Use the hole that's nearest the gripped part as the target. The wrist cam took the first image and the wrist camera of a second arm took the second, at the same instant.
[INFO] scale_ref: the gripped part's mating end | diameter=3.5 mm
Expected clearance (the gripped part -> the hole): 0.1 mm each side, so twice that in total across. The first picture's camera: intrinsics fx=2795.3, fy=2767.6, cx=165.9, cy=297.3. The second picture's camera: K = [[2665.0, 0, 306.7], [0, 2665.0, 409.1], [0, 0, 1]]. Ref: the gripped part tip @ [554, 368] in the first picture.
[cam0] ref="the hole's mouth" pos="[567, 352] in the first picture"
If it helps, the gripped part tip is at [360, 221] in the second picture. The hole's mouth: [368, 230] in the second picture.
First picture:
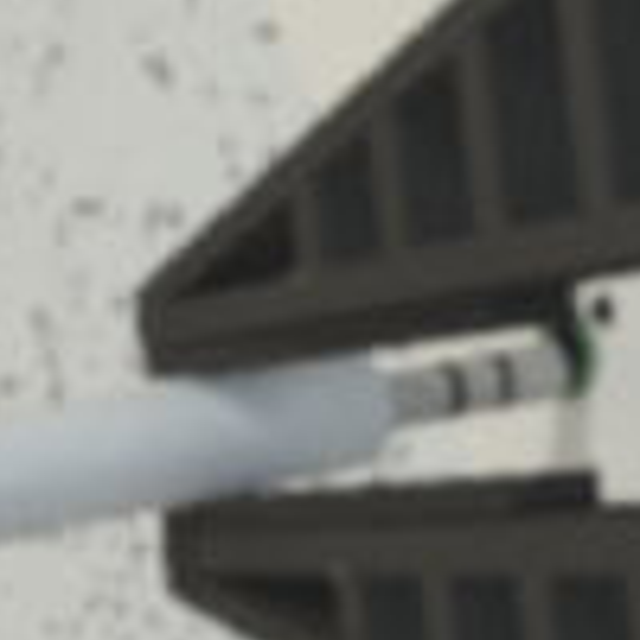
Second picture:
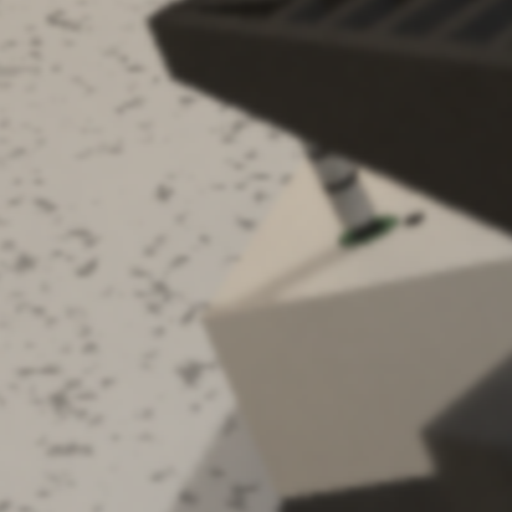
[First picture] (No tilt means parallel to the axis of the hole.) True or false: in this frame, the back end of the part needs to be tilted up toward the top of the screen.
True
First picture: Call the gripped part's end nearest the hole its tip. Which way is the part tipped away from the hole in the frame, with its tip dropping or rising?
rising
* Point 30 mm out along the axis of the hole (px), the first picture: [124, 397]
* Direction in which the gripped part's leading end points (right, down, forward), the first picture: [0.86, -0.15, 0.48]
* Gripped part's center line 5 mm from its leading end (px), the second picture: [337, 175]
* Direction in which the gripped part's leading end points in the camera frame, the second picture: [0.41, 0.79, 0.46]
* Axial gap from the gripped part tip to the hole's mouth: 1.5 mm
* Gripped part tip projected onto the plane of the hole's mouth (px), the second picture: [366, 236]
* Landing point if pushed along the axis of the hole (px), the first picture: [575, 366]
